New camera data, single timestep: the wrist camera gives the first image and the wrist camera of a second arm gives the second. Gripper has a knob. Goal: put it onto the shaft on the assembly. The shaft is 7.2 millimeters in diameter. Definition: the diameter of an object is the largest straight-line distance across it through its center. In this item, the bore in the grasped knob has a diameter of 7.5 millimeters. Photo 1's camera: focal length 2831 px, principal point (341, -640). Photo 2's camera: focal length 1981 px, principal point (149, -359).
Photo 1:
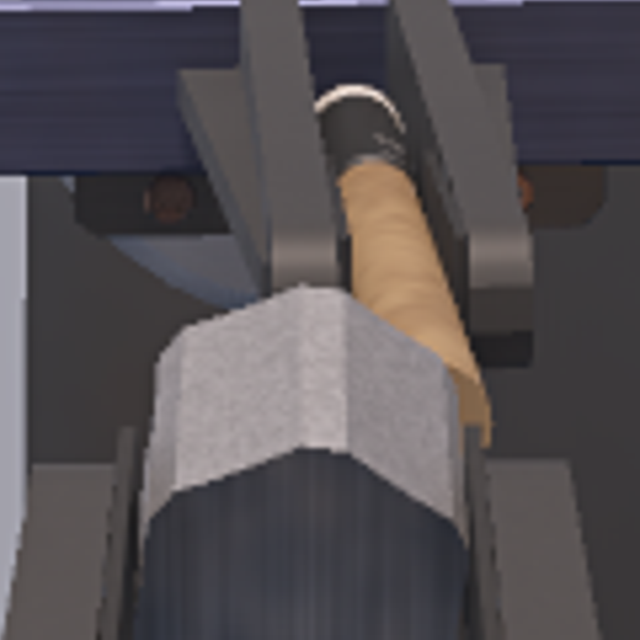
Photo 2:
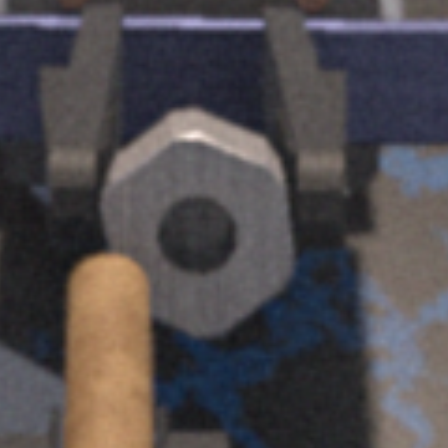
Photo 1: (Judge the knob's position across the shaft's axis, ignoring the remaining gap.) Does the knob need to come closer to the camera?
No.

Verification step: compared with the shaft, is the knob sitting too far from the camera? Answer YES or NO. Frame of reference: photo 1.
NO

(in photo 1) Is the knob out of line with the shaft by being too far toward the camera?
Yes

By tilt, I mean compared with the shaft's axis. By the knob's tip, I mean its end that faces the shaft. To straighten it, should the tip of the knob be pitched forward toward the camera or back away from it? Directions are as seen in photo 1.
The tip should be pitched back away from the camera.

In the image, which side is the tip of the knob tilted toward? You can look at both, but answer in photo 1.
Right

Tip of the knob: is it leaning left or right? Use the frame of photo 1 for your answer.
Right.

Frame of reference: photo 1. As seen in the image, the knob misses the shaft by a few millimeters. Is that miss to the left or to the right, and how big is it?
To the left, 7.6 mm
